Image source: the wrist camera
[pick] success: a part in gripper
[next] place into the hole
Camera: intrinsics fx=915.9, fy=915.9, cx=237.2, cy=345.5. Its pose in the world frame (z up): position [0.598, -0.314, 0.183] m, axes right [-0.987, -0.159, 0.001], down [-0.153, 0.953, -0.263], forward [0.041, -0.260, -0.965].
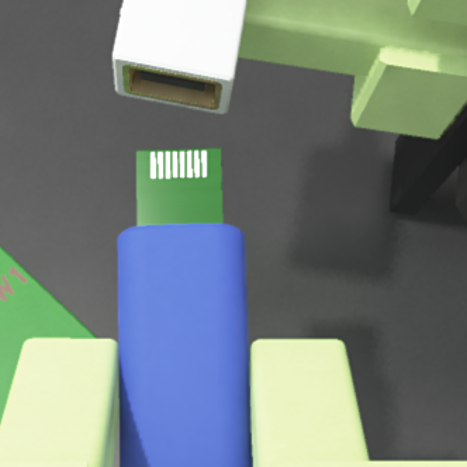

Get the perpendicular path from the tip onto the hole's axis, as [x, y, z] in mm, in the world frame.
[2.6, 0.1, 0.8]
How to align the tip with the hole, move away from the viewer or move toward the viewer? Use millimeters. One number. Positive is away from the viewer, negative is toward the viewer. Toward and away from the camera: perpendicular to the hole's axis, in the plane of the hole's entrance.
-0.4
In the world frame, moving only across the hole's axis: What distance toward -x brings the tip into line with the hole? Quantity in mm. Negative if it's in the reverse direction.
-2.6
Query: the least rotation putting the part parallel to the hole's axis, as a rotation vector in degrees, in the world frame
[1, -1, -11]
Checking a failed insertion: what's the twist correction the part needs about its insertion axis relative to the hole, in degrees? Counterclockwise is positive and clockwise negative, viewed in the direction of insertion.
-5.0°
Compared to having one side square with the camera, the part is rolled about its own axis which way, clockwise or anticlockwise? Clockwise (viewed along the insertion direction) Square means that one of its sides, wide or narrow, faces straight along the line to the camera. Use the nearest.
anticlockwise
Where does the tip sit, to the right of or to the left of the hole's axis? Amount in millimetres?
right, 2.7 mm
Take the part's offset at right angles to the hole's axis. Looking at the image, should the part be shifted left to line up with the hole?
Yes
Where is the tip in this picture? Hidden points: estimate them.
x=179, y=157
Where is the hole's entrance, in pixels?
x=172, y=87
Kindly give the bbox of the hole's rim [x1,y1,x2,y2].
[128, 67, 216, 106]
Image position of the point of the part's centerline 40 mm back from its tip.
x=186, y=457
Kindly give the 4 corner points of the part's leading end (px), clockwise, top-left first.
x=136, y=149, x=220, y=147, x=221, y=164, x=141, y=167
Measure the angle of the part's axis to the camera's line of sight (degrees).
68.3°
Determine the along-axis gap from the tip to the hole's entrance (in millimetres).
9.4 mm
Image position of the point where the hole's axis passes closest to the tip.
x=159, y=152
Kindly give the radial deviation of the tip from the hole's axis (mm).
2.8 mm
